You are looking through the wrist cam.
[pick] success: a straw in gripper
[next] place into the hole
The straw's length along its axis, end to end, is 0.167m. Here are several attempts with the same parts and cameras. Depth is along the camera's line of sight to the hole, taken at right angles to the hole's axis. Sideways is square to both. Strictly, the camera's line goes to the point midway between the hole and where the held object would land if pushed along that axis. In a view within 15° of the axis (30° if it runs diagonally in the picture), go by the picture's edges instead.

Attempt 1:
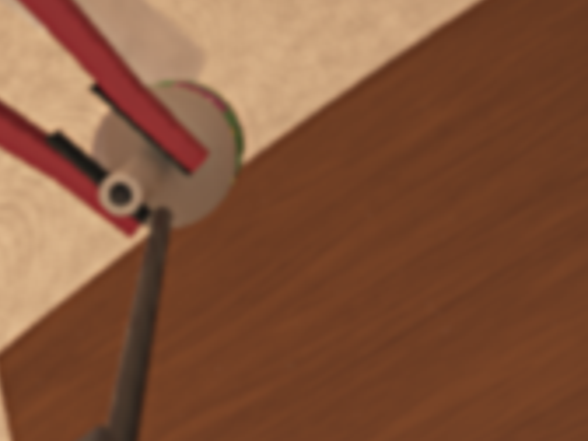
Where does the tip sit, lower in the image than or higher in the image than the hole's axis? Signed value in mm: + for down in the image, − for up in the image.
5

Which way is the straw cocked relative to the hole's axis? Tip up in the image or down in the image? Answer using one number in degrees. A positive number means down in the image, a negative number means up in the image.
-6

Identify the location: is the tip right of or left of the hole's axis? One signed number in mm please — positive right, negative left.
11

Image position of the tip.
(162, 216)

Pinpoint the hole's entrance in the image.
(120, 194)

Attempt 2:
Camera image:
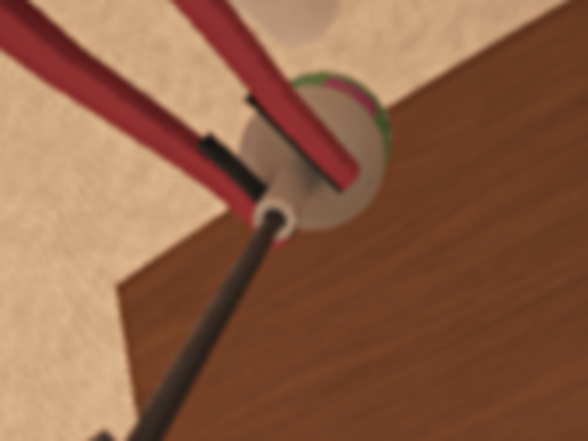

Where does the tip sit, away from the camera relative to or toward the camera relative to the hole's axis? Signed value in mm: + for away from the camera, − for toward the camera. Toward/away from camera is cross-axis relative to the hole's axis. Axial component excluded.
0

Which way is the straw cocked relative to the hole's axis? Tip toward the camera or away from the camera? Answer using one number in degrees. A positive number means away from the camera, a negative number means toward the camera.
0

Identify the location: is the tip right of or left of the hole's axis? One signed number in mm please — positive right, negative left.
0

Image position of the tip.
(270, 226)

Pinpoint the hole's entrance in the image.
(274, 220)

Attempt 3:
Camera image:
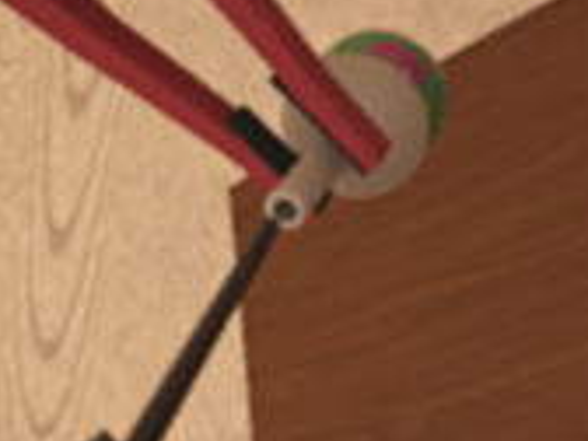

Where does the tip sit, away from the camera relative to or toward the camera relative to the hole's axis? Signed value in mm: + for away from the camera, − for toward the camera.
1

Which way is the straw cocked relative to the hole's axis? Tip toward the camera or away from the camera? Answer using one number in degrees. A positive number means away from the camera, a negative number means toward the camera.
12

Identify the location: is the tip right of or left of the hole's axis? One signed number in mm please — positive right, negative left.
0

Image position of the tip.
(270, 226)

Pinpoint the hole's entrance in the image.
(284, 210)

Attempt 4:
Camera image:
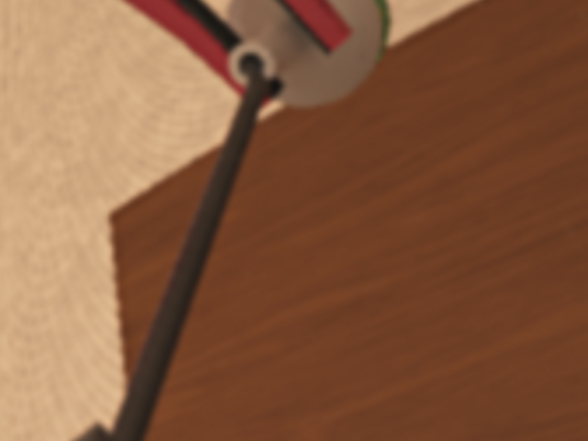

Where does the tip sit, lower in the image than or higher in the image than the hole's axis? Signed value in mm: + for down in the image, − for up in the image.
3

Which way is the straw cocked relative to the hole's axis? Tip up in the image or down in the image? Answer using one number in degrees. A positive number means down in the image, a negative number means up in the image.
-17

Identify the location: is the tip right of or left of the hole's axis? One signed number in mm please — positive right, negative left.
3

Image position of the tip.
(258, 82)

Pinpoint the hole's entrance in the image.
(251, 65)

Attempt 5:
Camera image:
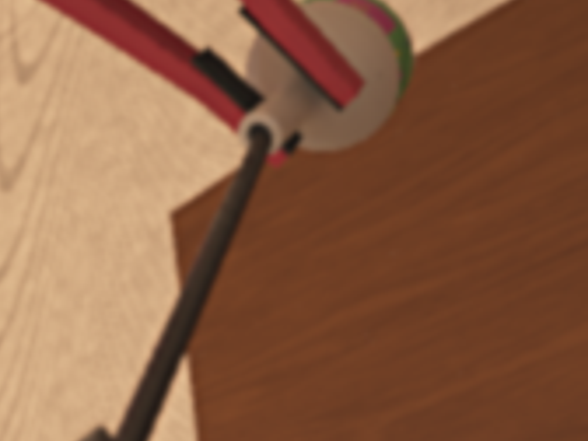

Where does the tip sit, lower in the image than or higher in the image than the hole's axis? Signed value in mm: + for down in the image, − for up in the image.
1

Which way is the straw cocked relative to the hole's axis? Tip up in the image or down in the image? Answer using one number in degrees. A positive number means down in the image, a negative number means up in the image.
-6

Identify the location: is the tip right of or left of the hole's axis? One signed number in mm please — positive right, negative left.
1

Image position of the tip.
(262, 141)

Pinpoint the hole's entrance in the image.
(259, 135)

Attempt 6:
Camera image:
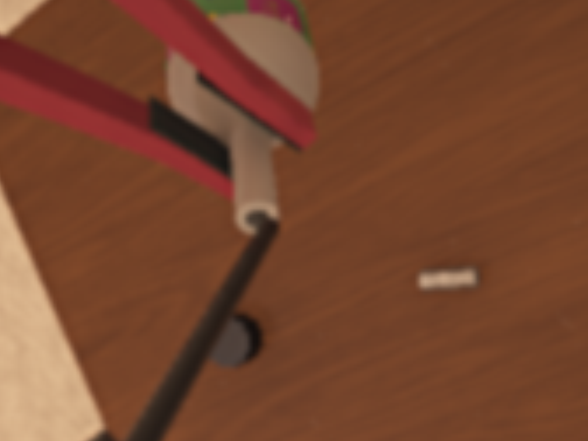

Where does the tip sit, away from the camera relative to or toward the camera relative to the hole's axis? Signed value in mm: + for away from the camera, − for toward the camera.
-3

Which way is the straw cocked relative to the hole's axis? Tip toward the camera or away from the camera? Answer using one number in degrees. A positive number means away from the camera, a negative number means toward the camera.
24

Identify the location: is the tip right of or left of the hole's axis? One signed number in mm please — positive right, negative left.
3

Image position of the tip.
(270, 226)

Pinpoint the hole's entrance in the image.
(257, 219)

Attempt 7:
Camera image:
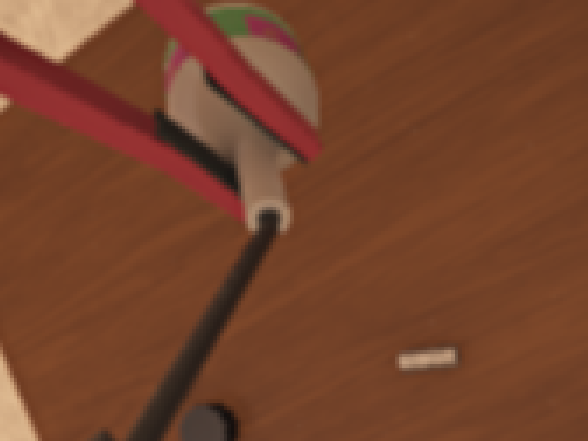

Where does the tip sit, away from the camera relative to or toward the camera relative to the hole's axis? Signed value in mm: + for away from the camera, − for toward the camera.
0

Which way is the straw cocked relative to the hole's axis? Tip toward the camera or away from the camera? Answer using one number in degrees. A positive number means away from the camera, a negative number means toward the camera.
17

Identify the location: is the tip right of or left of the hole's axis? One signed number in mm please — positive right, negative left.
0

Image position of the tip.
(270, 226)

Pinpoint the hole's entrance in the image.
(269, 219)

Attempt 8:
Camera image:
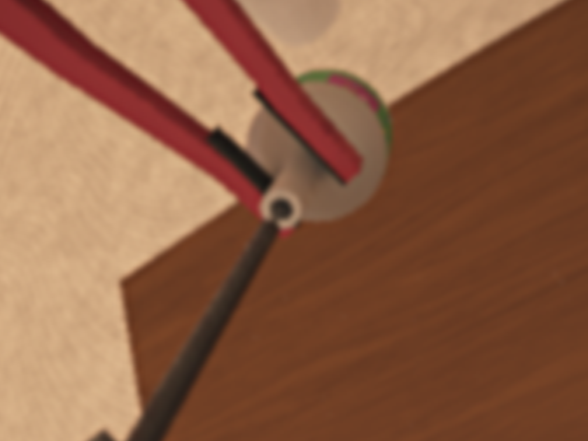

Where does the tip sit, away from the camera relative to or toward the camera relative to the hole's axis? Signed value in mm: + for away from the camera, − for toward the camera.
0

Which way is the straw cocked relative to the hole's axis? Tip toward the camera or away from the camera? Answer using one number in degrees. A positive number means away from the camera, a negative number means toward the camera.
0

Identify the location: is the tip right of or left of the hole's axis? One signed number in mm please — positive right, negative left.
0

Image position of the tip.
(270, 228)

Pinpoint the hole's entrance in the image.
(281, 209)
